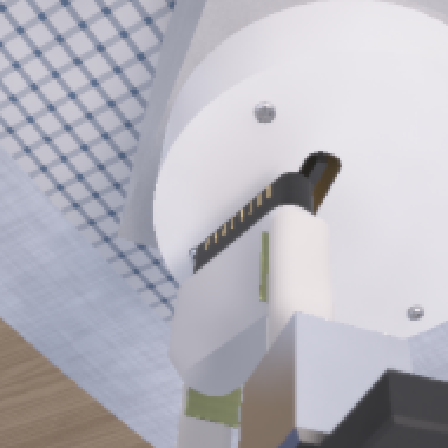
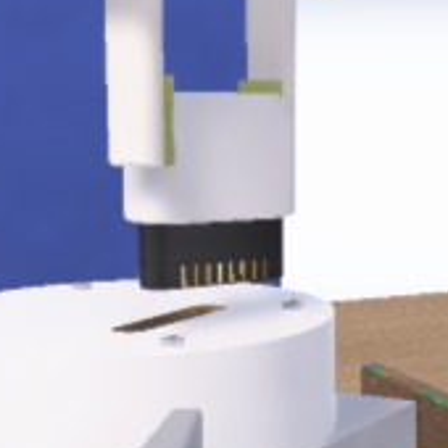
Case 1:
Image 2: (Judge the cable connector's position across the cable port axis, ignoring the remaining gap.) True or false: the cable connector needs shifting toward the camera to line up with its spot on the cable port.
False
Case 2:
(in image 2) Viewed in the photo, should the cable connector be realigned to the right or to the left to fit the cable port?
Left
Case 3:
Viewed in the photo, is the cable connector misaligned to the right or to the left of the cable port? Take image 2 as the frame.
Right
